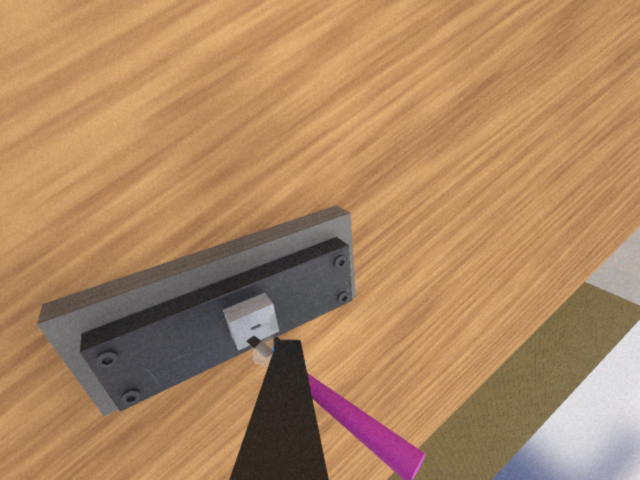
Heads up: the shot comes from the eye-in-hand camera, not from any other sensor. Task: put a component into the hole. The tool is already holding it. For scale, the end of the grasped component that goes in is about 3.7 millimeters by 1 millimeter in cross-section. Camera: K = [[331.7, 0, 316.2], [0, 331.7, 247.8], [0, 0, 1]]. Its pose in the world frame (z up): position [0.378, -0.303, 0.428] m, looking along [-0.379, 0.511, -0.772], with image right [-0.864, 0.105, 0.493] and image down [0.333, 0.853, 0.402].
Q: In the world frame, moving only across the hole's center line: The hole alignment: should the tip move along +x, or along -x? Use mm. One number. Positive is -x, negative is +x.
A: 3.5
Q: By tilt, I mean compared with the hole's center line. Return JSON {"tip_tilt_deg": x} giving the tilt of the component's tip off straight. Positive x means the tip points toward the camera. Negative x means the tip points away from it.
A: {"tip_tilt_deg": 10}
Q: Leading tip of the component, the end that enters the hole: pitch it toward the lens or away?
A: Away
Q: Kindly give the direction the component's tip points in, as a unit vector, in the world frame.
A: [0.33, -0.11, -0.94]
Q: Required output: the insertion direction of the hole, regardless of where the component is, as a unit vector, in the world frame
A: [0.00, 0.00, -1.00]
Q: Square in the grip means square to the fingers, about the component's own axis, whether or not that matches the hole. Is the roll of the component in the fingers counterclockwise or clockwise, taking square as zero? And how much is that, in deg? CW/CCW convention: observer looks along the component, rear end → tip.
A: Can't tell exactly from this view: probably between 24 degrees clockwise and 7 degrees counterclockwise. A closer look or another angle would help.
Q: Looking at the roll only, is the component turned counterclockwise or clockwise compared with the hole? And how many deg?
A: Unclear from this view: somewhere between 23 degrees clockwise and 8 degrees counterclockwise. A closer look or another angle would help.
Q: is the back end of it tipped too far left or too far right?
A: right
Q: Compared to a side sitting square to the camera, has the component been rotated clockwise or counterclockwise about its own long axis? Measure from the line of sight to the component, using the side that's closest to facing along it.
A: Clockwise
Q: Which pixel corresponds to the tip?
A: x=250, y=338
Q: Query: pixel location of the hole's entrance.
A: x=255, y=327
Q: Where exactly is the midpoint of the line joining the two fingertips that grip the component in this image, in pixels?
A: x=289, y=359
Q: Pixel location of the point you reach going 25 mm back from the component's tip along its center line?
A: x=303, y=379
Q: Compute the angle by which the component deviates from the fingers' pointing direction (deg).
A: 48
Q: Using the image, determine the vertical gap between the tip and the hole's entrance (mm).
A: 4.0
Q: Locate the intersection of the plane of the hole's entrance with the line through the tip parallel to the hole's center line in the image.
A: x=246, y=331
